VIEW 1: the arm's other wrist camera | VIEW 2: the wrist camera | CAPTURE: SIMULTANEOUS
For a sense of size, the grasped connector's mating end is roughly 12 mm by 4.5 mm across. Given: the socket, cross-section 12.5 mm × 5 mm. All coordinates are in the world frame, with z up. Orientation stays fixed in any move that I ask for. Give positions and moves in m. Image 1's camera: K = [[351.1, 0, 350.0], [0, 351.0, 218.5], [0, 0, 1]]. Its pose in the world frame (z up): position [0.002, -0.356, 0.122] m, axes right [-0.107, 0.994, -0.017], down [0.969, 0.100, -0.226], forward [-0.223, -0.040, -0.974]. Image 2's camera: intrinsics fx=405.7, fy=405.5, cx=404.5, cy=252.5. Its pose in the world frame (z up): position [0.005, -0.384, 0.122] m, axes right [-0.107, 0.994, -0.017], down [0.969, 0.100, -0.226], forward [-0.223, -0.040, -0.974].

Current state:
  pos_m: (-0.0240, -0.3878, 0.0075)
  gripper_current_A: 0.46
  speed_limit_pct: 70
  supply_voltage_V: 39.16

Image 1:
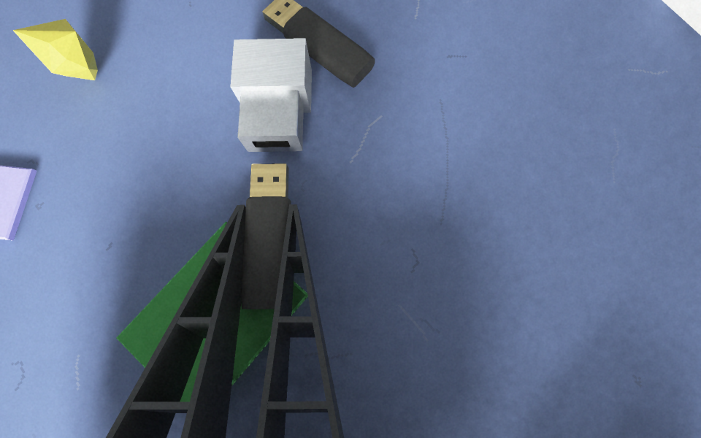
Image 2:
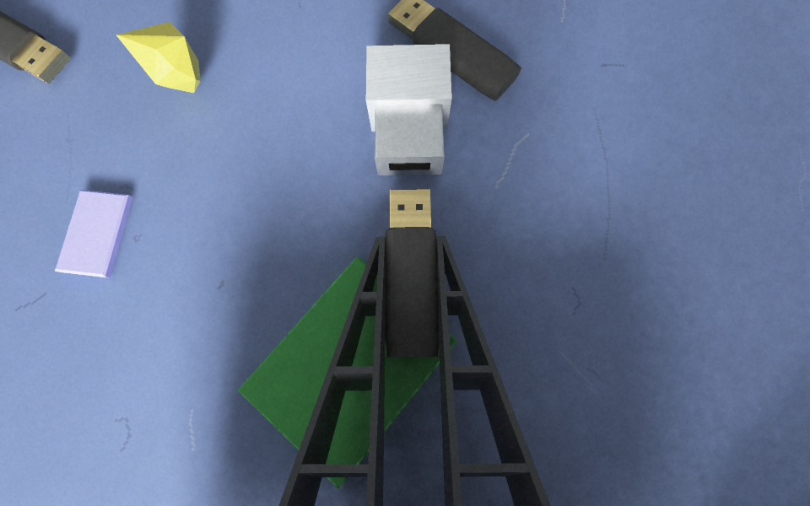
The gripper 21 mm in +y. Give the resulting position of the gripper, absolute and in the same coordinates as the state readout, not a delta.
(-0.0240, -0.3668, 0.0075)
